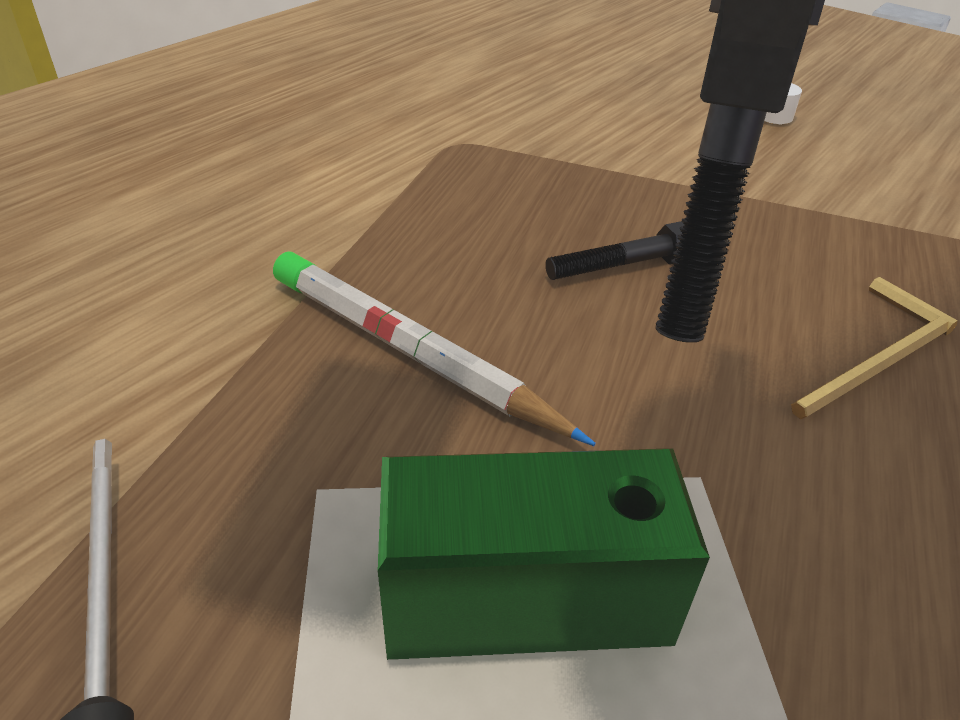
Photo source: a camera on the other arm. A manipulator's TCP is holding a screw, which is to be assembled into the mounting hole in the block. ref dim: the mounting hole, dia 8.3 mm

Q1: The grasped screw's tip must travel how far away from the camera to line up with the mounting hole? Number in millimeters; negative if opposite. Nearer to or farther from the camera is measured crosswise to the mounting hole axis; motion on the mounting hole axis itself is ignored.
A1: -0.1

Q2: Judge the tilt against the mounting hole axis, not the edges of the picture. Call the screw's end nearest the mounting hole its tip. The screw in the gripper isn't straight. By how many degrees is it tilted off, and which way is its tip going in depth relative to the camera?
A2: 19°, tip toward the camera

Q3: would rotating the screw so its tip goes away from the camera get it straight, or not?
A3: yes

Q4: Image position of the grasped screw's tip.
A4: [679, 333]

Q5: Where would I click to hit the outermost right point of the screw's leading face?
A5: [703, 339]

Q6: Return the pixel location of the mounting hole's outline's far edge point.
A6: [640, 482]

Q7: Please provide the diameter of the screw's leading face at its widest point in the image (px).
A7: 50

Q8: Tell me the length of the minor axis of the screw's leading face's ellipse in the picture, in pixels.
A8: 15

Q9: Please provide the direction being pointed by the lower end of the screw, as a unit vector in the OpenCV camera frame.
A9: [-0.14, 0.91, 0.39]

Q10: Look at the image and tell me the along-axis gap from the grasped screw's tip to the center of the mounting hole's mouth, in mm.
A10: 41.1

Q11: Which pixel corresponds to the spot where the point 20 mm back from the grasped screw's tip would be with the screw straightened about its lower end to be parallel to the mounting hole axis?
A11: [707, 224]

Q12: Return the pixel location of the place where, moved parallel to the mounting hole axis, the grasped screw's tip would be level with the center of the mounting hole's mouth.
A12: [636, 497]

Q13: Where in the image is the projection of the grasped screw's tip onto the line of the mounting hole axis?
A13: [679, 334]
